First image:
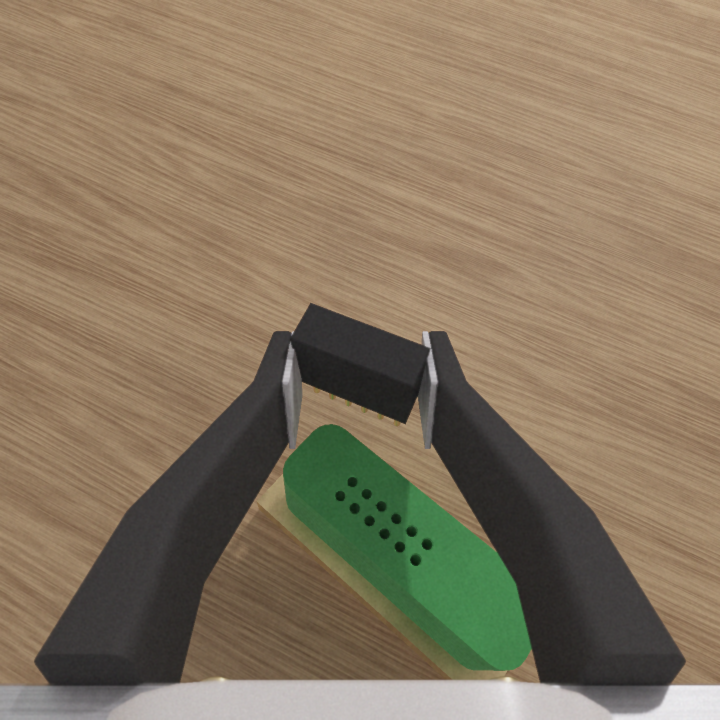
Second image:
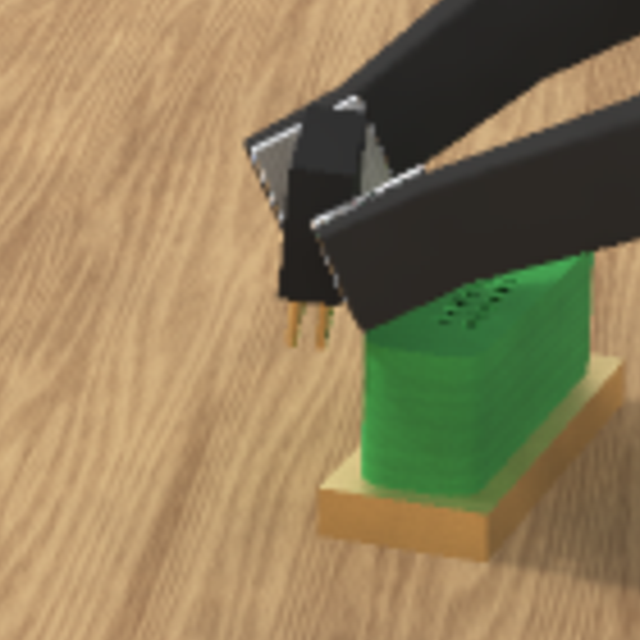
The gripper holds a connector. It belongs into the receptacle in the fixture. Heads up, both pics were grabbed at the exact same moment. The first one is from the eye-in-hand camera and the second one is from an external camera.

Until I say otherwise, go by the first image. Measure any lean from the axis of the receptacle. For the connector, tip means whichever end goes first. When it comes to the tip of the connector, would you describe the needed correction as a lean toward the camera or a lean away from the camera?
Toward
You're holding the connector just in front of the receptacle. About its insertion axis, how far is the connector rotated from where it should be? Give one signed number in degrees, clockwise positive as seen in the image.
-16°
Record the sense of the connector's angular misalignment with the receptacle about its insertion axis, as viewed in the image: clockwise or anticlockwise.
anticlockwise
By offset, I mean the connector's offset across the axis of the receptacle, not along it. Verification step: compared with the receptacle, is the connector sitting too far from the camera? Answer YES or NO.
YES
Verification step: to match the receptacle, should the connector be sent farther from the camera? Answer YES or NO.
NO
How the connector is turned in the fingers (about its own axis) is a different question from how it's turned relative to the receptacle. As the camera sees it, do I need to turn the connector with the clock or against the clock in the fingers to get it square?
against
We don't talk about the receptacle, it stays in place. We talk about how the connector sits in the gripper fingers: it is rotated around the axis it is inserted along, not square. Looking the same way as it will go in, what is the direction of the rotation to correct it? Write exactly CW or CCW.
CCW
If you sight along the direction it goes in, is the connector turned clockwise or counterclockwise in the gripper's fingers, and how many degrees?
Clockwise, 24 degrees
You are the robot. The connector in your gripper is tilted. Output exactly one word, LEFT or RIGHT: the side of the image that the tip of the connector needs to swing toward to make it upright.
LEFT
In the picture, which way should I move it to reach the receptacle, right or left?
right
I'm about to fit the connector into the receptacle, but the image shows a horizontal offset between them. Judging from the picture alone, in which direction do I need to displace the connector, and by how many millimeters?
Right, 15.7 mm.
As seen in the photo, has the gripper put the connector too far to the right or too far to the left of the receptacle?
It has put it too far to the left.
